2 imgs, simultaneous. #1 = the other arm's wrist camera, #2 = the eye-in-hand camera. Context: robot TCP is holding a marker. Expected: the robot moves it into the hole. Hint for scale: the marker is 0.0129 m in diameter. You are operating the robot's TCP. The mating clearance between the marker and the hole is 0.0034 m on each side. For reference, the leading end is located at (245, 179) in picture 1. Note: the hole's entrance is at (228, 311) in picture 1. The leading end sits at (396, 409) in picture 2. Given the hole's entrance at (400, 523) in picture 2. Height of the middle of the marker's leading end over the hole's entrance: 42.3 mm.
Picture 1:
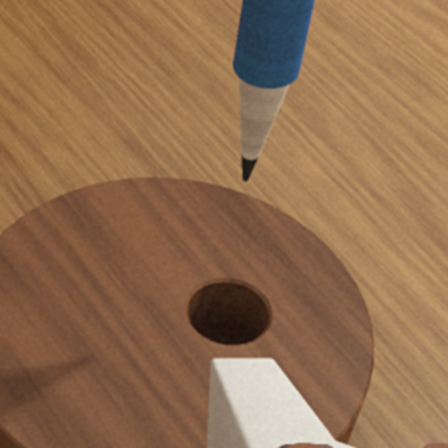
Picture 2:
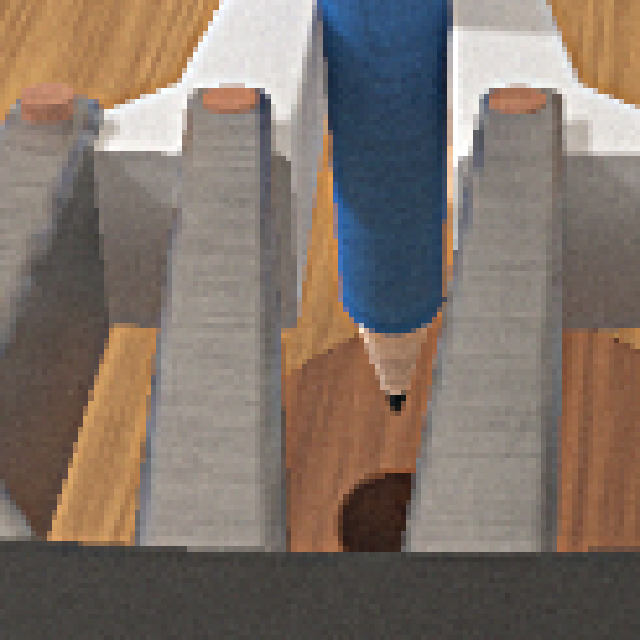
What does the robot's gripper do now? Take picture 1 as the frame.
It's lined up and straight, so push it straight in.
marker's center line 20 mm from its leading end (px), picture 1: (258, 107)
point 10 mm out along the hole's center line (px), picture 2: (400, 496)
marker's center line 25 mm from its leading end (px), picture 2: (393, 313)
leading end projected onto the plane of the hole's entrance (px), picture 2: (399, 536)
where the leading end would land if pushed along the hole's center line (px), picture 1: (221, 304)
